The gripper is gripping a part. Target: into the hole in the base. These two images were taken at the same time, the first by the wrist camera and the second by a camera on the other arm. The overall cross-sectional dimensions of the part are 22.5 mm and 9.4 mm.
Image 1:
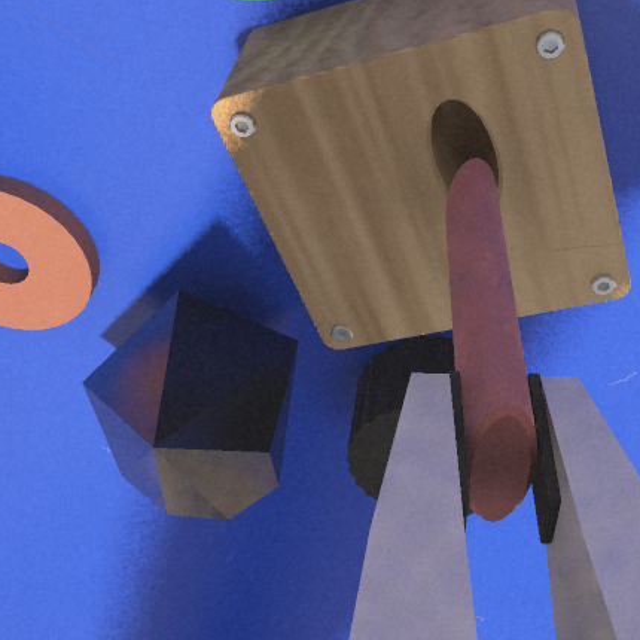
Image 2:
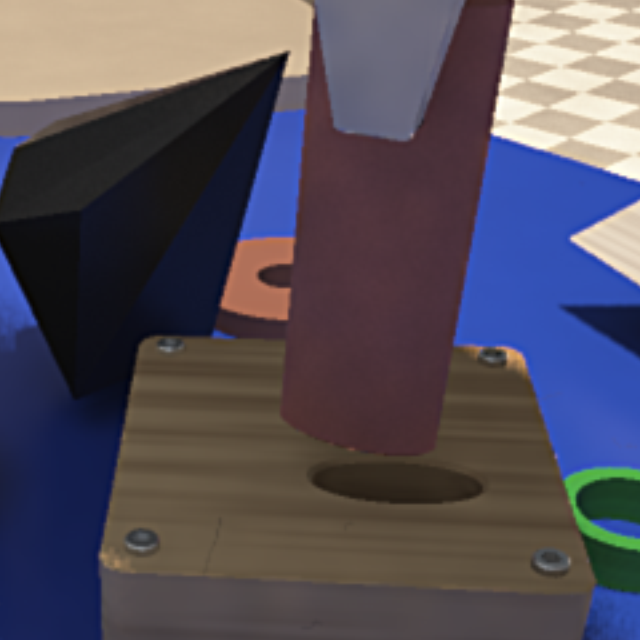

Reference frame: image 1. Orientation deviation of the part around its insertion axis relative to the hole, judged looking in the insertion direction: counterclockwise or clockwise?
clockwise

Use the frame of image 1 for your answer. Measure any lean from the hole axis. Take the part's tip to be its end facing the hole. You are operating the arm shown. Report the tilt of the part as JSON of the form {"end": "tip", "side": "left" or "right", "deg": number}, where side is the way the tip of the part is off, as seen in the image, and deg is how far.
{"end": "tip", "side": "left", "deg": 4}

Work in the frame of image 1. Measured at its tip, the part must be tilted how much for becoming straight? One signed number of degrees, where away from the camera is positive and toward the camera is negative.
-2°

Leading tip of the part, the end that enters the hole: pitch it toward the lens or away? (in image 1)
Toward the lens

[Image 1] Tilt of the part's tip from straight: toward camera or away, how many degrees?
Away, 2°

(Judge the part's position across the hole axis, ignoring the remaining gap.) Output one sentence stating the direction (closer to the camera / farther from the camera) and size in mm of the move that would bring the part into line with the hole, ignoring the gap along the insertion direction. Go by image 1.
Move it 6.4 mm closer to the camera.

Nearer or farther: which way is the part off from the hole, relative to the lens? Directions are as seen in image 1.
Farther

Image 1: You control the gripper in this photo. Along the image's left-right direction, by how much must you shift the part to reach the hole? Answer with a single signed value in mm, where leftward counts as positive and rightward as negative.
+1.3 mm
